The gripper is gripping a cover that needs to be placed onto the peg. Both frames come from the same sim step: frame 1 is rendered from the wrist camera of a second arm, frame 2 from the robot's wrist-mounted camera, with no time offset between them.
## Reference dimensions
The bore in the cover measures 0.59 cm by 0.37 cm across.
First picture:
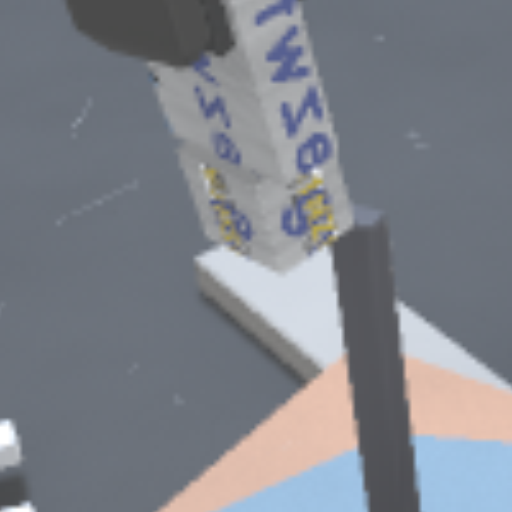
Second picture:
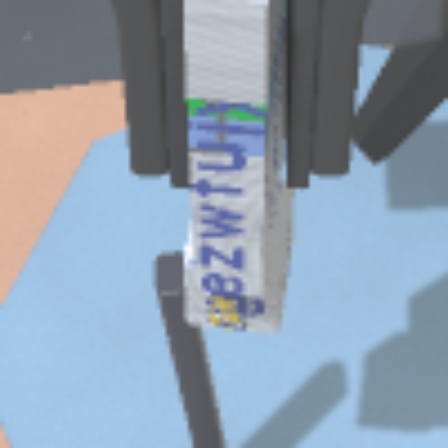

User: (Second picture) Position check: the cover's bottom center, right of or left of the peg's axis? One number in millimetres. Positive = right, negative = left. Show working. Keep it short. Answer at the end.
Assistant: Bottom at [240, 283], peg at [171, 271]
Gap along the axis ≈ 0.8 mm
Pushed straight on, it lands at [241, 288]
Its miss has a component of 65.4 px right
Scale that way ≈ 10.48 px/mm
Offset = 65.4 / 10.48 = 6.2 mm
=> +6.2
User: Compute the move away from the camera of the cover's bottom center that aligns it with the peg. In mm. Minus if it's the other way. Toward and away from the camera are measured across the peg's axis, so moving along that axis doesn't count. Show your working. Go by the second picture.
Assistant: The second picture: bottom at [240, 283], peg at [171, 271]
The first picture: bottom at [280, 232], peg at [356, 213]
Let g be the gap along the axis, d the offset away from the second picture's camera, and s the offset to the right in the second picture
s ≈ 6.2 mm
In the second picture it looks -2.5 mm out along the axis: 0.66 g + 0.75 d - 0.03 s = -2.5
In the first picture it looks -0.8 mm out along the axis: 0.86 g - 0.3 d - 0.42 s = -0.8
Solving: g = 0.8 mm, d = -3.8 mm
=> +3.8
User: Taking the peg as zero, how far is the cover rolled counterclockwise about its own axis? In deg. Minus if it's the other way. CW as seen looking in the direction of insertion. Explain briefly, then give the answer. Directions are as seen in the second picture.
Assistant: Across its bottom, its midline runs from [194, 278] to [286, 288]
Matched to the peg, that would run from [194, 285] to [286, 280]
So it's rolled about 11° clockwise
=> -11
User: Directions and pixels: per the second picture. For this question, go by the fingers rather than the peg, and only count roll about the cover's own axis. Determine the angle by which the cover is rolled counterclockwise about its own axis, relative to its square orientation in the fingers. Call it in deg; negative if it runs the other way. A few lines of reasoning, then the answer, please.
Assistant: Across its bottom, its midline runs from [194, 278] to [286, 288]
Square in the fingers, that would run from [193, 283] to [286, 283]
So it's rolled about 8° clockwise
=> -8
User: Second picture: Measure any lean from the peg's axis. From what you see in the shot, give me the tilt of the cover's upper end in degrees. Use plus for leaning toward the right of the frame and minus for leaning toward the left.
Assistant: 5°
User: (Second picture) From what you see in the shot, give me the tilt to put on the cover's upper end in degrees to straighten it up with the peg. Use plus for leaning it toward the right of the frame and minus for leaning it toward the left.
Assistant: -5°
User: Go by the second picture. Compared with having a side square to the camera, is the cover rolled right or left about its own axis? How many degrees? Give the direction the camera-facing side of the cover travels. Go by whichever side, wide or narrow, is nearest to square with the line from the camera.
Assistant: left, 8 degrees
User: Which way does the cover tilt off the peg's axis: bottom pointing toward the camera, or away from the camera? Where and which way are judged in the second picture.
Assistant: away
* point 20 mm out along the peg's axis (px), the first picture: [329, 2]
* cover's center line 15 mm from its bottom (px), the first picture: [233, 81]
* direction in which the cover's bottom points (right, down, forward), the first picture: [0.17, 0.73, 0.66]
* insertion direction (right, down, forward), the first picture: [0.06, 0.77, 0.63]
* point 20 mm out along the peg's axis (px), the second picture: [138, 121]
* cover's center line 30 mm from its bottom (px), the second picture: [240, 55]
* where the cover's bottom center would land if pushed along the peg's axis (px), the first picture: [282, 239]
